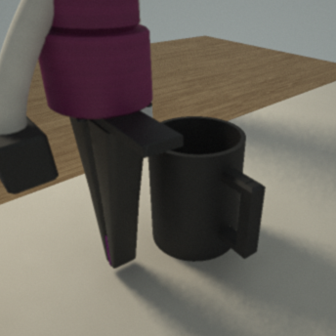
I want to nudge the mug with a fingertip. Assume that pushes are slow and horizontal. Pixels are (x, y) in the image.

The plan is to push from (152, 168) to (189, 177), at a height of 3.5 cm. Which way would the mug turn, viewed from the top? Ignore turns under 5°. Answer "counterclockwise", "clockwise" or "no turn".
clockwise
